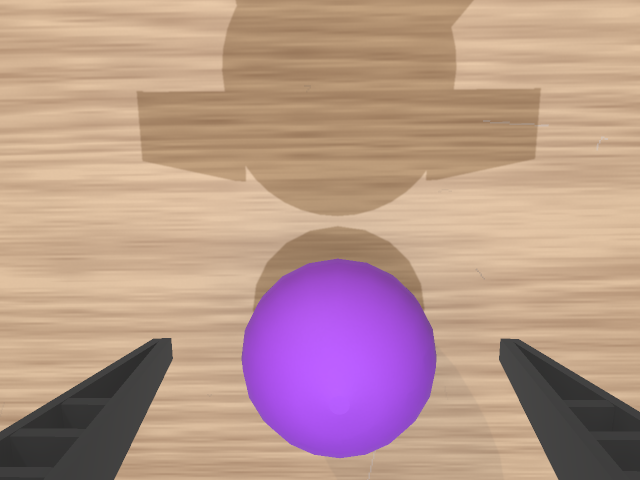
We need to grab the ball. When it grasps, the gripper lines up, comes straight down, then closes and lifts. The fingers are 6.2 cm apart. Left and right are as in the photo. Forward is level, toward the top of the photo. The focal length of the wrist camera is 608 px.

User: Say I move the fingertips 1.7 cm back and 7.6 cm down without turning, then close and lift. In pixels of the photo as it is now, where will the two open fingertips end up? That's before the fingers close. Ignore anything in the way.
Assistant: (236, 295) and (432, 295)

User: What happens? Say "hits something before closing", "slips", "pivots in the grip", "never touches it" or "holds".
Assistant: slips

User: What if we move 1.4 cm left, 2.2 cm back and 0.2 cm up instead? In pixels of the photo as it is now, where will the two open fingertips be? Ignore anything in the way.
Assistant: (107, 452) and (422, 454)

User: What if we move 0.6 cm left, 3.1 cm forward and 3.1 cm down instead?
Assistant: (173, 162) and (448, 161)

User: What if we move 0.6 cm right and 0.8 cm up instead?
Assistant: (192, 368) and (544, 369)
